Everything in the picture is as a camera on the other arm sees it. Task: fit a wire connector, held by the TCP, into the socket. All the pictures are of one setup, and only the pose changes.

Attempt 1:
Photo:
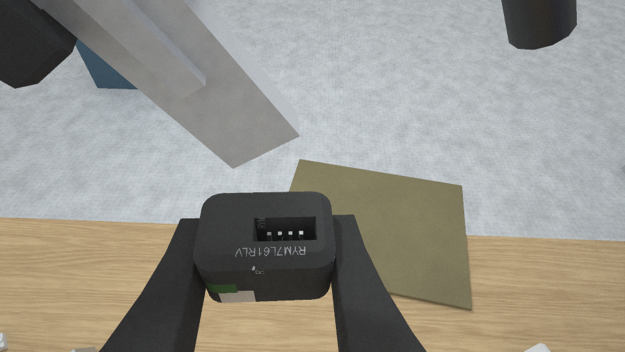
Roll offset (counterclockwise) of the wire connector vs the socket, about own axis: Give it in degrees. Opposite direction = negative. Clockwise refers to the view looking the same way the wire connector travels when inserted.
1
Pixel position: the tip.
(266, 142)
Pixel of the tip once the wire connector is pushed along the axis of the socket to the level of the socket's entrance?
(273, 229)
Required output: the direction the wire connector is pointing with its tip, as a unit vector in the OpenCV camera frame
[0.51, 0.54, 0.67]
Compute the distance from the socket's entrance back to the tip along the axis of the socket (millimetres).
22.0 mm

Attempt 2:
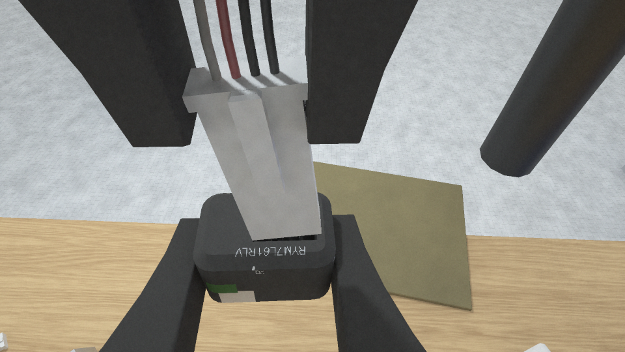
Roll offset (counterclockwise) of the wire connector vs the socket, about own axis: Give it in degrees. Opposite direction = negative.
0
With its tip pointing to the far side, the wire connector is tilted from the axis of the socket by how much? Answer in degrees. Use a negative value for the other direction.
0
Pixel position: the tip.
(287, 226)
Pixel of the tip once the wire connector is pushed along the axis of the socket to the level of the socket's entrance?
(287, 248)
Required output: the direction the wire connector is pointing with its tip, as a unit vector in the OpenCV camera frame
[0.09, 0.65, 0.75]
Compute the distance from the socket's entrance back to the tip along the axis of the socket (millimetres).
7.3 mm

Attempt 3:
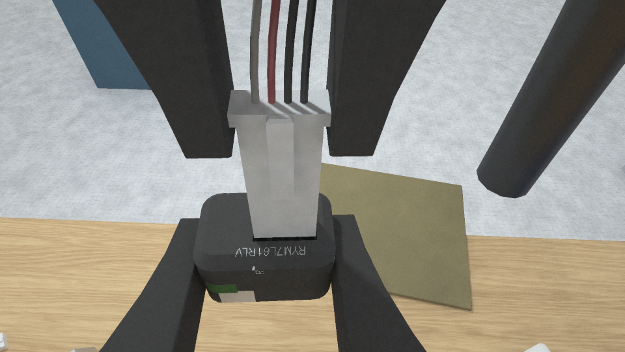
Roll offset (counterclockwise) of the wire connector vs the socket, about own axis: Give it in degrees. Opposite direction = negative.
0
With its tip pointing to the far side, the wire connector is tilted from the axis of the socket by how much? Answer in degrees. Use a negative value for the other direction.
0
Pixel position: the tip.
(285, 227)
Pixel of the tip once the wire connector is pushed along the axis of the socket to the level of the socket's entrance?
(285, 228)
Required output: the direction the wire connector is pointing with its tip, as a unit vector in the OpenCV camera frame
[-0.03, 0.66, 0.75]
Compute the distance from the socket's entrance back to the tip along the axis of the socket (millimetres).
0.4 mm

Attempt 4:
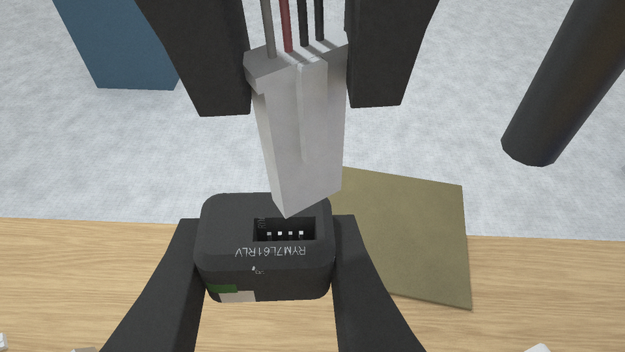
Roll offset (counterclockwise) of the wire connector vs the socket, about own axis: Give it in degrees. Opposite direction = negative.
29
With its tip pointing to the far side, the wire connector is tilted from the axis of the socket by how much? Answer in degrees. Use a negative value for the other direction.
3
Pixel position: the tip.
(307, 195)
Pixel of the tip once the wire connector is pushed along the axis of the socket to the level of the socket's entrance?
(306, 221)
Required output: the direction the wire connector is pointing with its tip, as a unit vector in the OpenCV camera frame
[0.03, 0.62, 0.79]
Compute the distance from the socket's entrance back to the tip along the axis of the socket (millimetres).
7.8 mm

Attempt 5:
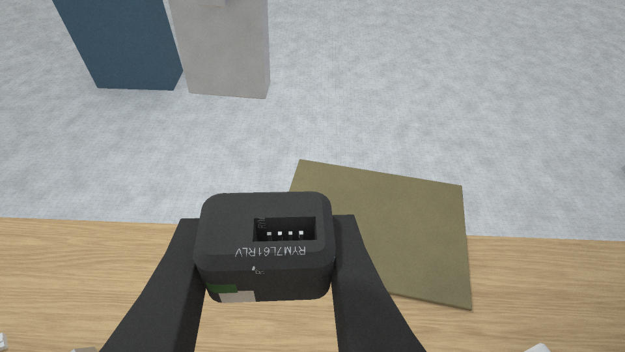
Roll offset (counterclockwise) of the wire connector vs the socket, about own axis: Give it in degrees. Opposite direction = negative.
-7
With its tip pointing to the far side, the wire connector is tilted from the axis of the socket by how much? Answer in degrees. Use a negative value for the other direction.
-3
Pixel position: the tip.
(231, 89)
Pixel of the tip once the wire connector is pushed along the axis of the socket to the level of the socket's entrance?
(248, 194)
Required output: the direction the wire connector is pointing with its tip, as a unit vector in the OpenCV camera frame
[-0.05, 0.70, 0.71]
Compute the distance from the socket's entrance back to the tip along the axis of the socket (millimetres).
24.9 mm

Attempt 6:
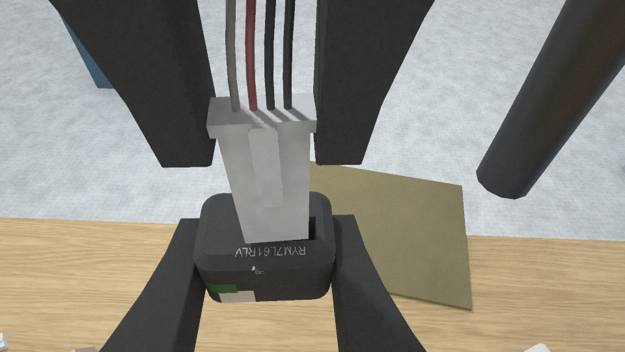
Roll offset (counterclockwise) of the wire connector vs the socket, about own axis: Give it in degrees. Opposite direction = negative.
3
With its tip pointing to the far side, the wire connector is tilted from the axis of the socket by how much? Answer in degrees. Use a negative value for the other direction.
3
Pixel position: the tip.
(276, 230)
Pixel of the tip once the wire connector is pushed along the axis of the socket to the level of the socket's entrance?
(277, 235)
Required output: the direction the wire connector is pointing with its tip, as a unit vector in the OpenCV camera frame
[-0.02, 0.63, 0.78]
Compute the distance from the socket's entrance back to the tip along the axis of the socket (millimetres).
1.5 mm

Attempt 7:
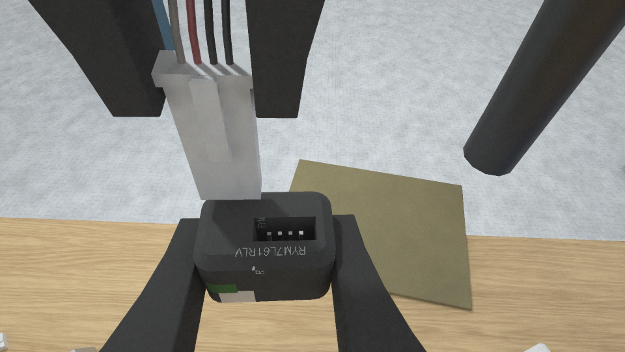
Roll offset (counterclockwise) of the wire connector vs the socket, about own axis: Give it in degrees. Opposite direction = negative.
0
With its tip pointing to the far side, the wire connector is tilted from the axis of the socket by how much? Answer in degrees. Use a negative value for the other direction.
4
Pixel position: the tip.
(232, 190)
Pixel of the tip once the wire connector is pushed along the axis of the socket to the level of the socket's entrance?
(234, 199)
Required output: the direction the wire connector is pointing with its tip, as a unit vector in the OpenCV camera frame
[-0.06, 0.61, 0.79]
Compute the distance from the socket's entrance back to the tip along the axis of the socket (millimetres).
2.9 mm

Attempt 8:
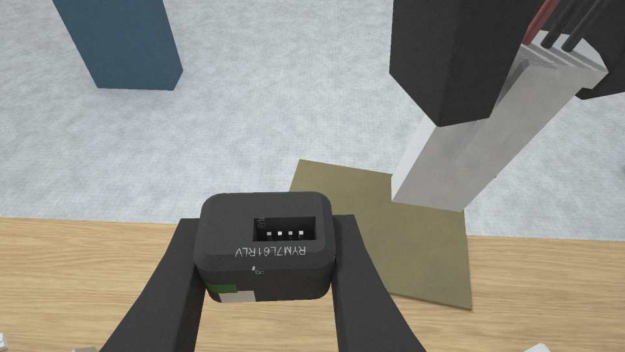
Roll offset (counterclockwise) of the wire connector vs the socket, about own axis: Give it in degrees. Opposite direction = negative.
-9
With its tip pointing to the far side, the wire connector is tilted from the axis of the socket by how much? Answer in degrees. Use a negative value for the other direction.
7
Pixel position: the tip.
(424, 195)
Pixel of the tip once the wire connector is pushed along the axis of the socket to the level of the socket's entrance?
(407, 235)
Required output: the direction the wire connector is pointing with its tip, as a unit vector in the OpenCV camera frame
[-0.10, 0.55, 0.83]
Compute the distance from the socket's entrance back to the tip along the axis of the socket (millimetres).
12.0 mm
